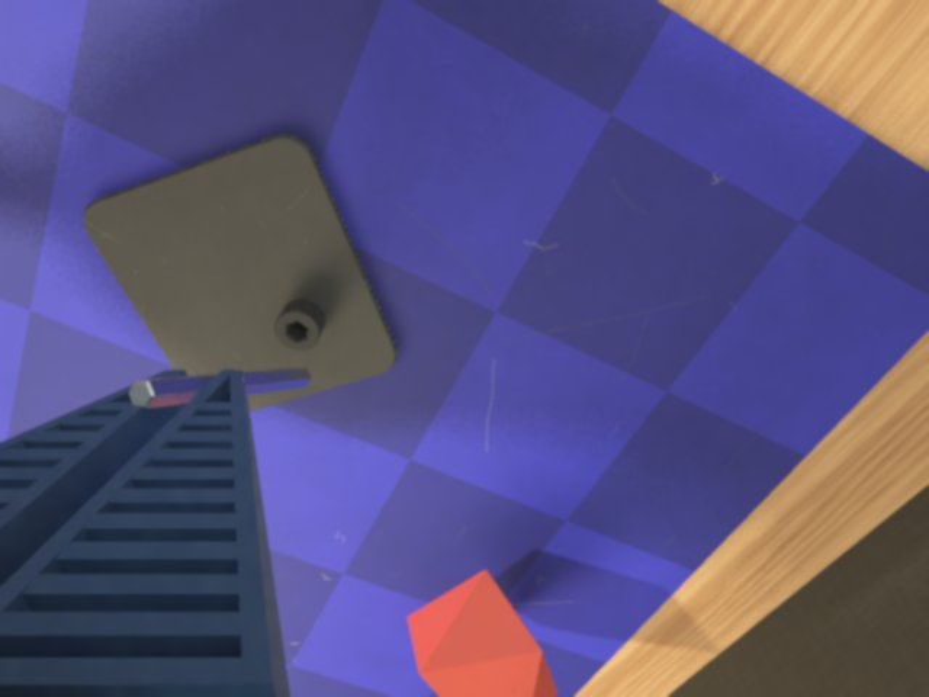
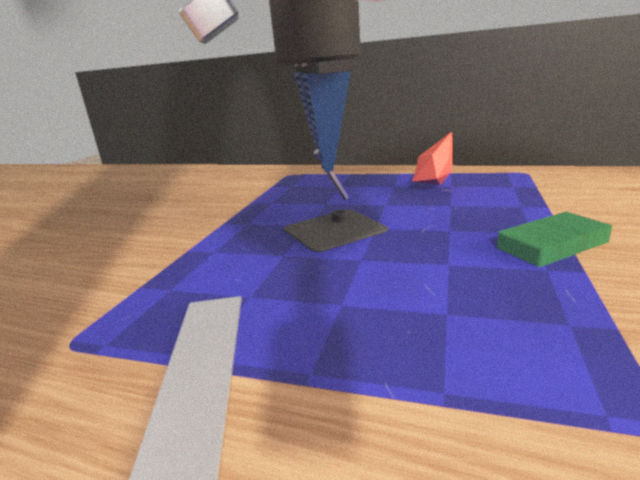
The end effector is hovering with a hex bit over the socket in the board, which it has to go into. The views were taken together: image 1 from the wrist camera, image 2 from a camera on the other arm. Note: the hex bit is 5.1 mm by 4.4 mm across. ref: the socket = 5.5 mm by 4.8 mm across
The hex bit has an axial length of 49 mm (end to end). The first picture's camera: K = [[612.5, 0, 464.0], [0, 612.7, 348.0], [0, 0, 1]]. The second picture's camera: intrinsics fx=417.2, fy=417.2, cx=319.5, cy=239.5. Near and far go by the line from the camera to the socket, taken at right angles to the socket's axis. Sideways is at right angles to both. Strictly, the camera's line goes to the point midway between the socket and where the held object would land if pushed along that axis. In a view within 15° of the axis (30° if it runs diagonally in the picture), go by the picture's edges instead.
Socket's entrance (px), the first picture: (297, 331)
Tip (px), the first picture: (302, 377)
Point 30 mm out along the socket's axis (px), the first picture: (261, 398)
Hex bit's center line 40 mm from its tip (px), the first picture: (182, 389)
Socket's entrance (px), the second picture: (338, 211)
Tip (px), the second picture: (345, 197)
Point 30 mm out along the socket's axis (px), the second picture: (336, 174)
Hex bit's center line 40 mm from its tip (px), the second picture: (322, 161)
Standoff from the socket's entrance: 10 mm
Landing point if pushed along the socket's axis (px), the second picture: (346, 209)
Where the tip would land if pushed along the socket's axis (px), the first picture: (311, 357)

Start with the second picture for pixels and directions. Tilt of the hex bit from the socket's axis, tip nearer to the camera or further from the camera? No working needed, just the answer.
Further

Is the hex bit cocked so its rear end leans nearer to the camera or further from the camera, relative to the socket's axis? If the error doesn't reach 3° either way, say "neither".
Nearer

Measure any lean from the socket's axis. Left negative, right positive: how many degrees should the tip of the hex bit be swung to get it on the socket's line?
-23°

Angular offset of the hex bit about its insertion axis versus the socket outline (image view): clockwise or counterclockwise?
clockwise

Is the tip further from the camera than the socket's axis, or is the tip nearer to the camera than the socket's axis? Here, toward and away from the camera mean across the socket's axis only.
Further

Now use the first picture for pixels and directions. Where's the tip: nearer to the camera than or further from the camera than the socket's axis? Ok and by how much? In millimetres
Further, 5 mm

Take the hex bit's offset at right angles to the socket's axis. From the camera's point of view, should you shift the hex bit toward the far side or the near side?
The near side
